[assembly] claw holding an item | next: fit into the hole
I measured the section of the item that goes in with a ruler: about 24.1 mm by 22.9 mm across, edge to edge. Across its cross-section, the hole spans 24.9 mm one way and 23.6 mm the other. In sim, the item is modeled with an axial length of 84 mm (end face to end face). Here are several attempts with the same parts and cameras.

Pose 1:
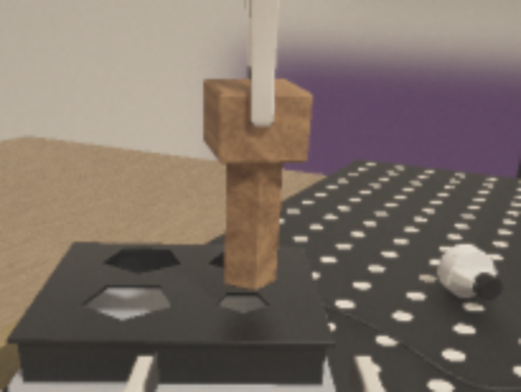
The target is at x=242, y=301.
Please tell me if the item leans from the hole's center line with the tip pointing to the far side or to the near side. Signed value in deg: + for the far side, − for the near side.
3.5

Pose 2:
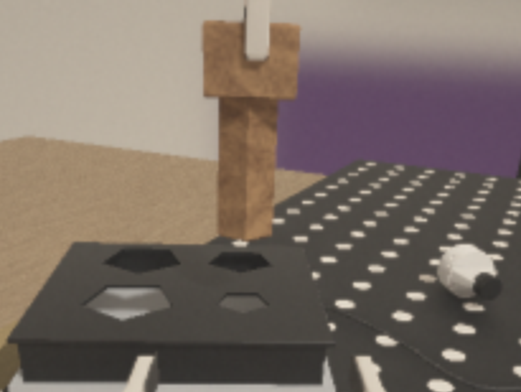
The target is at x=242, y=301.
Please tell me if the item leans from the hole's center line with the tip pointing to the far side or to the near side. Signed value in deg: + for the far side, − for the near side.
0.0

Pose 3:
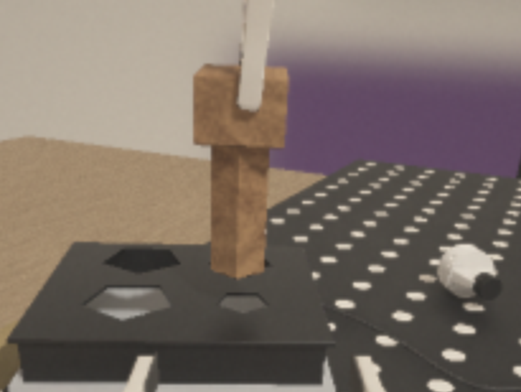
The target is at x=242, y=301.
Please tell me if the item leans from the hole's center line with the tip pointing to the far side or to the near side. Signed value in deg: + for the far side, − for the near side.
2.2

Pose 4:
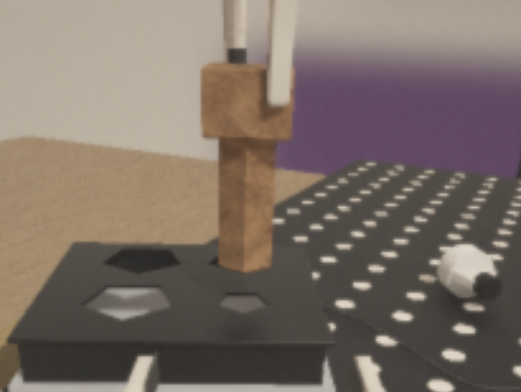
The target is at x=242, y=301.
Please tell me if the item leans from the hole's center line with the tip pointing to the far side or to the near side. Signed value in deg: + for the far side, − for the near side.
-0.7

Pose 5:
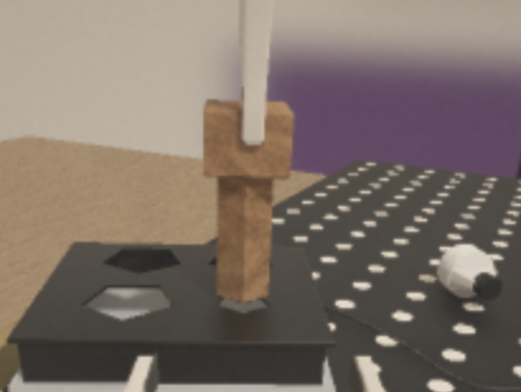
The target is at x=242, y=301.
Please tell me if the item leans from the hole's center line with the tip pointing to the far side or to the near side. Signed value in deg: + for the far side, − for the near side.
0.0

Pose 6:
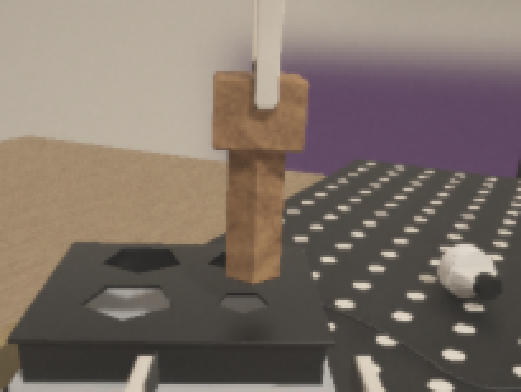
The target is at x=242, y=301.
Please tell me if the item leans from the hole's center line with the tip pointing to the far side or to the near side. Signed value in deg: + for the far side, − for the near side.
0.0

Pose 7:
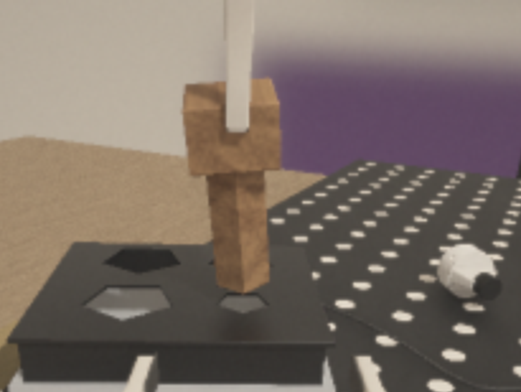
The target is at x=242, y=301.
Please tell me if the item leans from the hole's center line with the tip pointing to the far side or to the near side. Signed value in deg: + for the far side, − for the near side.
9.0

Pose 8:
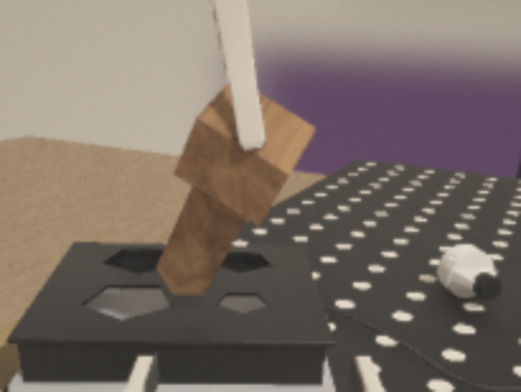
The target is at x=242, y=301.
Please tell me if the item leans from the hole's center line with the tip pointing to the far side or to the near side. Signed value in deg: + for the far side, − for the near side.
25.3
